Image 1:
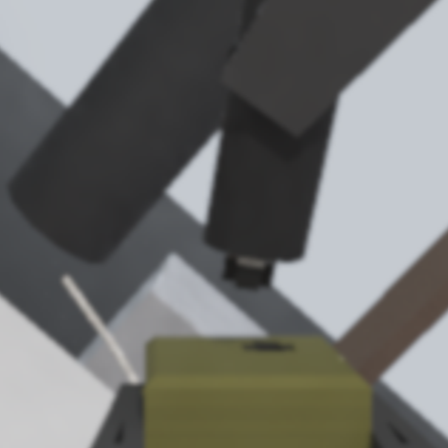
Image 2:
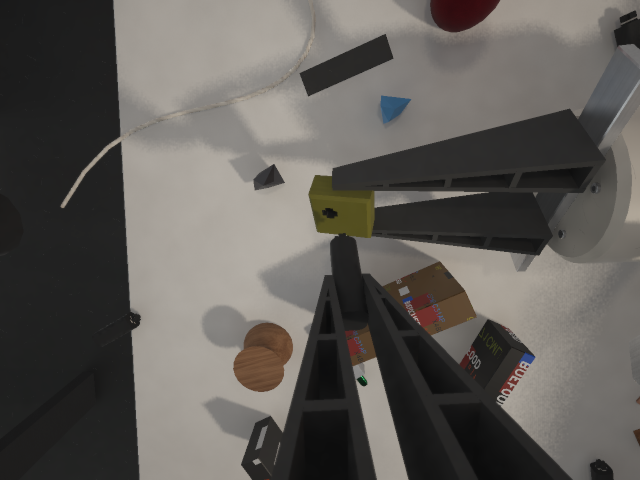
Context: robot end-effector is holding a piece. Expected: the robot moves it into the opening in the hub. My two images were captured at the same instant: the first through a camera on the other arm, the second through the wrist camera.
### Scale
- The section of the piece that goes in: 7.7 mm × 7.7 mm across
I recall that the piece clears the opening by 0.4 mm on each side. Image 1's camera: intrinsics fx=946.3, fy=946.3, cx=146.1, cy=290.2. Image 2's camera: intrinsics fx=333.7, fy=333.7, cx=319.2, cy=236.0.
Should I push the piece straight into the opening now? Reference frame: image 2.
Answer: No. Swing the piece's tail end 15° to the left and 12° further from the camera, pivoting on its tip. Roll it 6° anticlockwise, as seen from its tail end. Move the piece 9.5 mm to the left and 2.3 mm nearer to the camera. Then slide it straight in.
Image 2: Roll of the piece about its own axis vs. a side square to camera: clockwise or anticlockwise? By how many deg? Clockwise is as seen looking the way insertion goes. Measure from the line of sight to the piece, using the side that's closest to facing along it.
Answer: 7° clockwise
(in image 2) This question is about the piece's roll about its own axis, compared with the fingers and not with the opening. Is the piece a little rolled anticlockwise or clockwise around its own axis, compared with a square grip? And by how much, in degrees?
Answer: 0°
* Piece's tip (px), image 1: [246, 279]
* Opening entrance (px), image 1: [268, 346]
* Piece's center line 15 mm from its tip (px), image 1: [264, 187]
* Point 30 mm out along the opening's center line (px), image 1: [271, 161]
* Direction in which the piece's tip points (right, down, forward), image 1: [-0.13, 0.89, 0.43]
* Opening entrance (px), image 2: [329, 213]
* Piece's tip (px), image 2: [341, 238]
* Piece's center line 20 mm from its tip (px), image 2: [345, 268]
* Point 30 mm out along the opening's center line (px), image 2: [316, 260]
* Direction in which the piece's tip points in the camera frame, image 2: [-0.04, -0.71, 0.70]
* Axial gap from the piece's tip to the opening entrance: 12.1 mm
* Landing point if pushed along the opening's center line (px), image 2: [346, 220]
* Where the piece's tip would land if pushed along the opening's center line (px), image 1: [245, 358]
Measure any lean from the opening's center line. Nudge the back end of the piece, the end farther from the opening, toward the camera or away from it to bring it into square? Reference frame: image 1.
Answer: Away from it
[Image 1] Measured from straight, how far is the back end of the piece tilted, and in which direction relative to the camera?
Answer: 16°, toward the camera
